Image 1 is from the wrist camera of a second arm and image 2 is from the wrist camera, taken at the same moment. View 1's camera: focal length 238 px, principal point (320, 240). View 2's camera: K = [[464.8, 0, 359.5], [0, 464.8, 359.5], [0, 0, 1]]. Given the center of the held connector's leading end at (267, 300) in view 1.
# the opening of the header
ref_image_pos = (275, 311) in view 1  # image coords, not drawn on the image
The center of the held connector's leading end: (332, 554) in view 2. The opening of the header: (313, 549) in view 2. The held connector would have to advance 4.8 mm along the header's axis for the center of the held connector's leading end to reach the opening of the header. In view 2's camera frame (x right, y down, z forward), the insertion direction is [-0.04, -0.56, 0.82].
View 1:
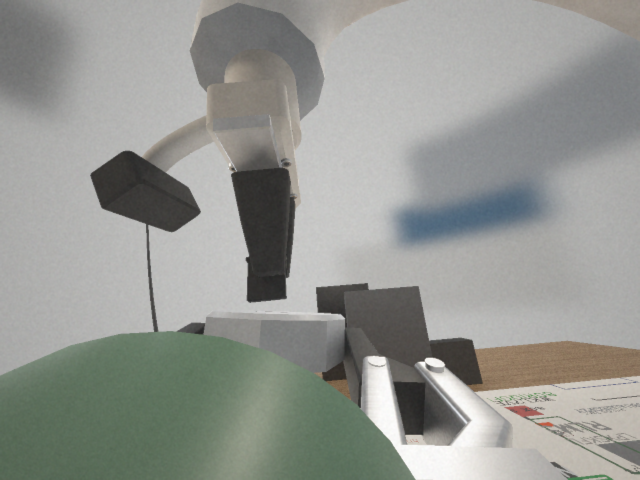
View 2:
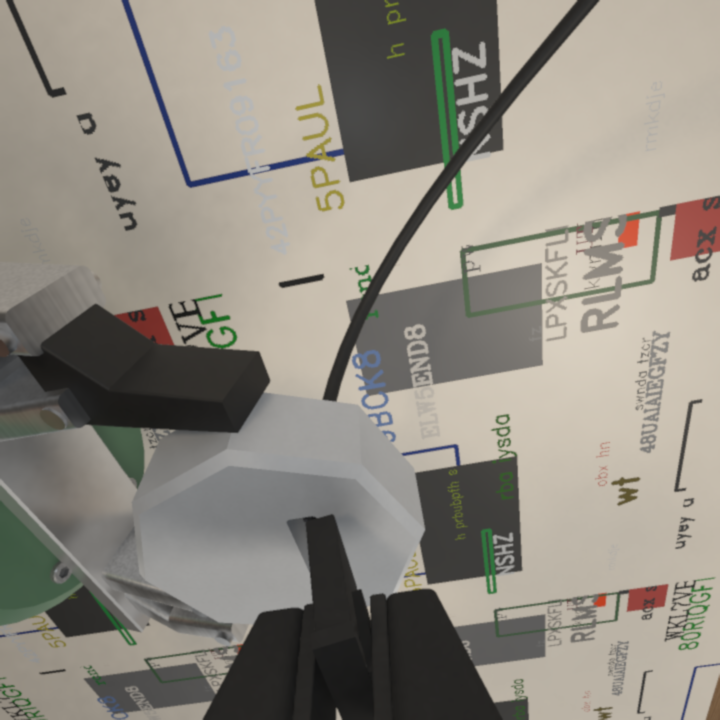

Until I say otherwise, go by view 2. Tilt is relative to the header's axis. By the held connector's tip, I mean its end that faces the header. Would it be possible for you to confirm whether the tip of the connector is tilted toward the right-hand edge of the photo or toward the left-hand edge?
It is tilted toward the left-hand edge.
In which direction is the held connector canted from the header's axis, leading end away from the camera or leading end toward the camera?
Away
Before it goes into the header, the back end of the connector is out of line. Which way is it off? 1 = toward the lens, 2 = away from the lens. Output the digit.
1
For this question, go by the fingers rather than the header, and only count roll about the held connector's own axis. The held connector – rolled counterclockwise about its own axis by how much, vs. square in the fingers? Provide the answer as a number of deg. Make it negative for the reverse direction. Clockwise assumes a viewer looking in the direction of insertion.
1
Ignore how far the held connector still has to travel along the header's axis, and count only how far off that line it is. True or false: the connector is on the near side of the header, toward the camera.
True
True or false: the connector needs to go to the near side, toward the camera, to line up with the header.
False
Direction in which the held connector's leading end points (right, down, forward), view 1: [0.10, 0.90, -0.42]
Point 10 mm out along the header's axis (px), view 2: (311, 606)
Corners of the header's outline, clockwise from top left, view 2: (285, 520), (315, 515), (339, 574), (312, 578)
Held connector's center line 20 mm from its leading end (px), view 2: (351, 685)
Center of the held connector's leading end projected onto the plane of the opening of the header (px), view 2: (332, 528)
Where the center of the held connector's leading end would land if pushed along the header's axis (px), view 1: (266, 311)
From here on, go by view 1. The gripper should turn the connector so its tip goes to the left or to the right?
So the tip goes to the left.
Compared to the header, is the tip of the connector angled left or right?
Right.
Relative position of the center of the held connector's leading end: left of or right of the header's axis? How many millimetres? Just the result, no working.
Left, 3.9 mm
